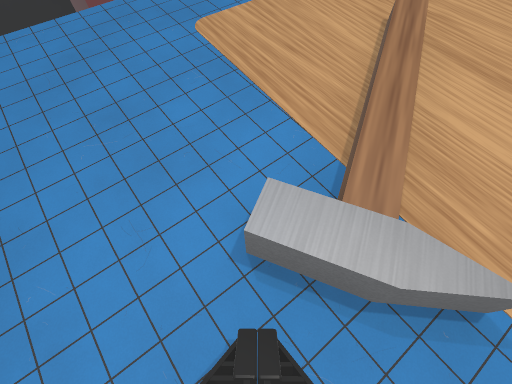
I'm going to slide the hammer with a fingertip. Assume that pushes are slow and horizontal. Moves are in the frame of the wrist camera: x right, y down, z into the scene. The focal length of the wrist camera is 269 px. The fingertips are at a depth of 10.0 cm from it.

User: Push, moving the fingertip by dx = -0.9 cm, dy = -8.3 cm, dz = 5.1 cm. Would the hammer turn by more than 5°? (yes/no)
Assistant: yes
